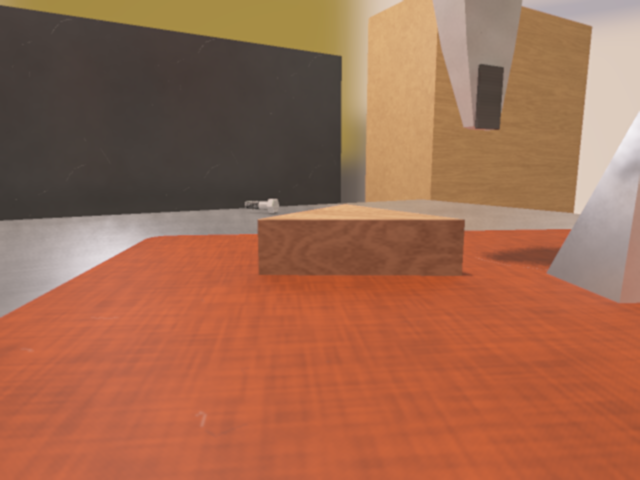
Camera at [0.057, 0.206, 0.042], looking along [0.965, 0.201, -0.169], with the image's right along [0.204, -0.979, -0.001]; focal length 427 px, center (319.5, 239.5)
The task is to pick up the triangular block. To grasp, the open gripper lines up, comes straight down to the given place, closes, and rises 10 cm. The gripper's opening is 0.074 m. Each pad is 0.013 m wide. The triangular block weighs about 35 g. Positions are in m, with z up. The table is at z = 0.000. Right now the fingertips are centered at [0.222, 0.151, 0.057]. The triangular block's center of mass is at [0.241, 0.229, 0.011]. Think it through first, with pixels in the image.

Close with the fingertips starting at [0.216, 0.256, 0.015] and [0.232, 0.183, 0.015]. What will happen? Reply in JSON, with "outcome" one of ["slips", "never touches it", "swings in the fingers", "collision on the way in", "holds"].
Open fingertips: [278, 237] and [466, 236]
Their height above the table: 0.015 m
Way in: a finger hits the triangular block at [274, 219].
Answer: {"outcome": "collision on the way in"}
